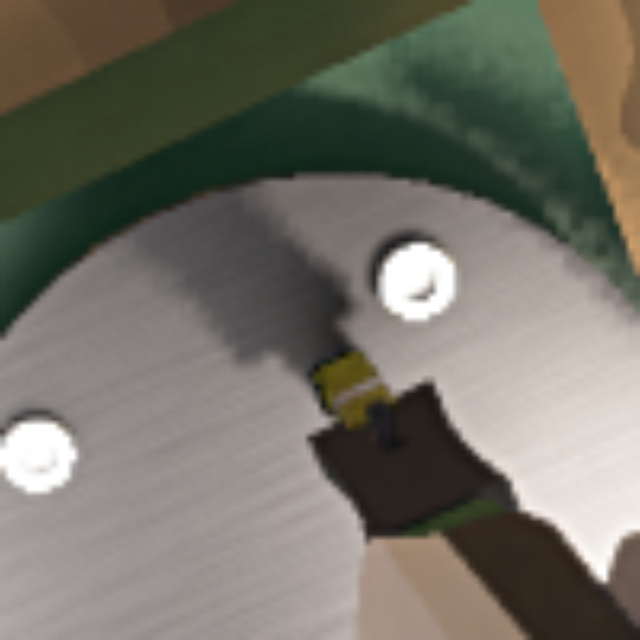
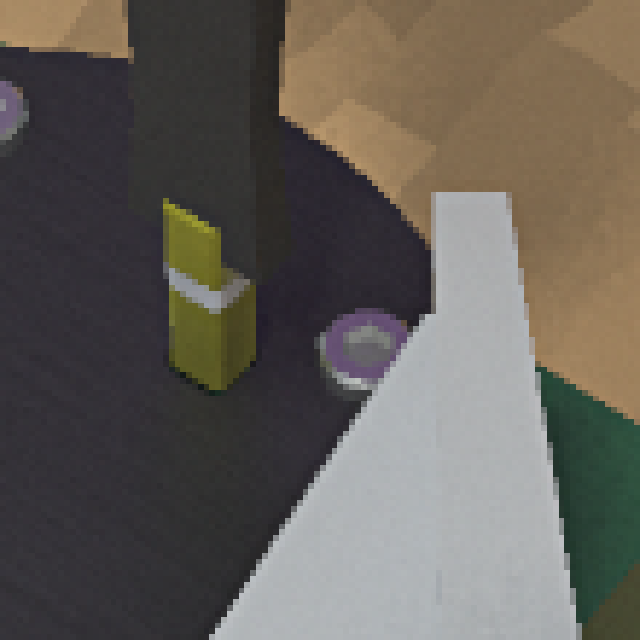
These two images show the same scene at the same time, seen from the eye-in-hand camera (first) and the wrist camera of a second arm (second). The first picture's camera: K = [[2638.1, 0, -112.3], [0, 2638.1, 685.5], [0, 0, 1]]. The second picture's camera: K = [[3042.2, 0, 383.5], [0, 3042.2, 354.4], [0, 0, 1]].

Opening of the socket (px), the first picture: x=344, y=383
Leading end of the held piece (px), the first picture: x=347, y=383
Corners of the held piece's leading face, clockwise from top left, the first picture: x=312, y=371, x=362, y=347, x=383, y=395, x=333, y=418
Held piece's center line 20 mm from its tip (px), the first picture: x=392, y=449
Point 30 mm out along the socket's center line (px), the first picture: x=413, y=488
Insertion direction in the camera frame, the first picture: [-0.01, -0.37, 0.93]
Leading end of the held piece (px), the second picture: x=214, y=357
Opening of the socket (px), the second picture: x=212, y=356
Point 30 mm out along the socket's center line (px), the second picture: x=201, y=55
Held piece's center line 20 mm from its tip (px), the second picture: x=208, y=165
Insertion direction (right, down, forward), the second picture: [-0.02, 0.60, 0.80]
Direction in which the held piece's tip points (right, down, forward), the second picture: [-0.02, 0.60, 0.80]
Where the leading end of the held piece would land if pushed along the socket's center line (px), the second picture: x=214, y=359
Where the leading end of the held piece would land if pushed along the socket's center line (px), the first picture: x=347, y=382
